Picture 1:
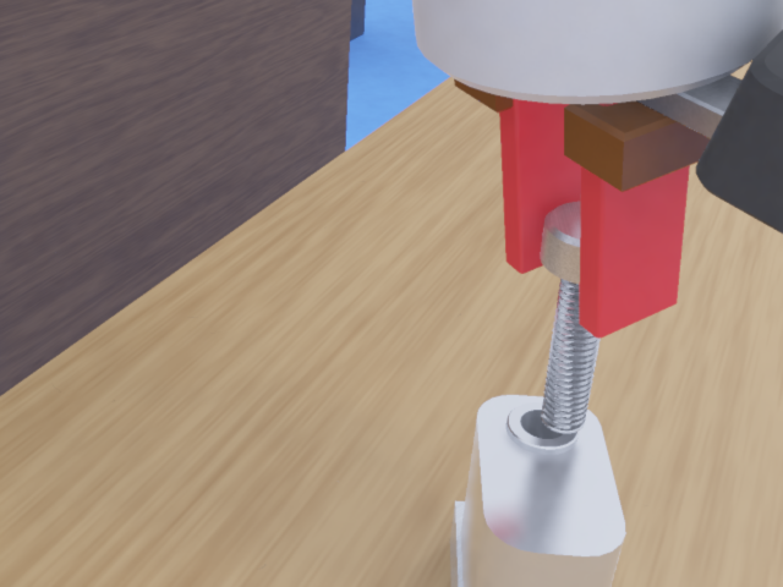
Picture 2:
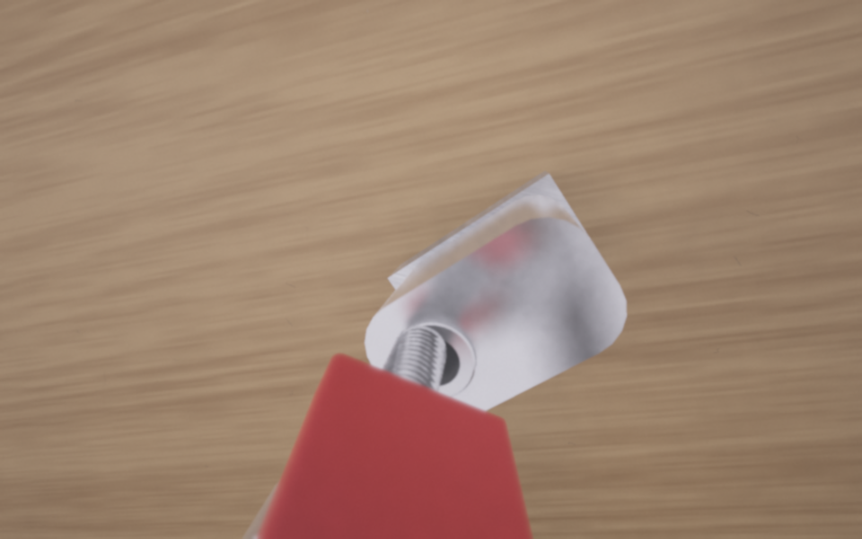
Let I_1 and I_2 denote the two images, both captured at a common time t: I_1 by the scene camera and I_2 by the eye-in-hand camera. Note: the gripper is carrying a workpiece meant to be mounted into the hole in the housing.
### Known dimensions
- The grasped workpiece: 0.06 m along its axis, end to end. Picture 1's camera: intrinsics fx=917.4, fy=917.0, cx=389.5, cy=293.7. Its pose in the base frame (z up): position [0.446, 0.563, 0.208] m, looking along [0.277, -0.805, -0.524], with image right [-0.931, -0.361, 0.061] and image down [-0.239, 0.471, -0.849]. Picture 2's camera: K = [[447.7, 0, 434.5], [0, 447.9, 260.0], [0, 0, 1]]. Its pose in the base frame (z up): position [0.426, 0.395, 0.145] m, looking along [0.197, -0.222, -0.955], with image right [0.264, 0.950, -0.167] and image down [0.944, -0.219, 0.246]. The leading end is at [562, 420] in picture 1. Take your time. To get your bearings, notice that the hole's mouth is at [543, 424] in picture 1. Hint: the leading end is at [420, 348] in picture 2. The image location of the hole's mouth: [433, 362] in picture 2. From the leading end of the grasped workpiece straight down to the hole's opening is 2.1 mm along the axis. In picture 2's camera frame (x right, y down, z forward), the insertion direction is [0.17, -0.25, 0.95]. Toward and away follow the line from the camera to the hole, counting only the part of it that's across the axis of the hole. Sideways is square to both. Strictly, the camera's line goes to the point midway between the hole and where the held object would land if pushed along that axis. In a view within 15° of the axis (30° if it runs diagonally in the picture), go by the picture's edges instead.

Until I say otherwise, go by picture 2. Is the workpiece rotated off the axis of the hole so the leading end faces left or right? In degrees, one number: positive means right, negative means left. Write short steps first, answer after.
Leading end at [420, 348]
10 mm back along its center line: [413, 371]
If it were straight, that would be at [411, 370]
The difference has a component of 2.2 px right
At about 4.92 px/mm, that's 2.2 / 4.92 = 0.4 mm
Its back end leans asin(0.4 / 10) = 2° that way, so its leading end points left
Answer: -2
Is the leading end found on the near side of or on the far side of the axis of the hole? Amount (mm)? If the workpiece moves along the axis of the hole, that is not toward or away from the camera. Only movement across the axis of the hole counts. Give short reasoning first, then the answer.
Picture 2: leading end at [420, 348], hole at [433, 362]
Picture 1: leading end at [562, 420], hole at [543, 424]
Let g be the gap along the axis, d the offset away from picture 2's camera, and s the offset to the right in picture 2
s ≈ -3.9 mm
In picture 2 it looks -1.8 mm out along the axis: 0.48 g + 0.88 d + 0.03 s = -1.8
In picture 1 it looks 2.1 mm out along the axis: 0.78 g + 0.42 d - 0.46 s = 2.1
Solving: g = 2.0 mm, d = -3.0 mm
Answer: near side, 3.0 mm
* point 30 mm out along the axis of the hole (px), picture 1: [560, 331]
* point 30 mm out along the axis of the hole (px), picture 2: [403, 445]
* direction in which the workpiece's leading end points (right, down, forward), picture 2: [0.13, -0.27, 0.96]
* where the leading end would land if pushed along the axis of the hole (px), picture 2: [422, 344]
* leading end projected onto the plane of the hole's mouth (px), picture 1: [561, 426]
